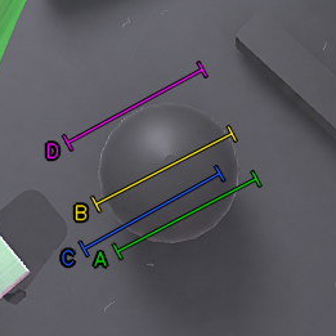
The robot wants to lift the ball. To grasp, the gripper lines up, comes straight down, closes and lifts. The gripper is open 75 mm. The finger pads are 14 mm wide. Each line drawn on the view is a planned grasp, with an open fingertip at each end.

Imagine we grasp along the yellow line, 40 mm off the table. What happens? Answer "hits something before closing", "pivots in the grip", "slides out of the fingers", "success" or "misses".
success
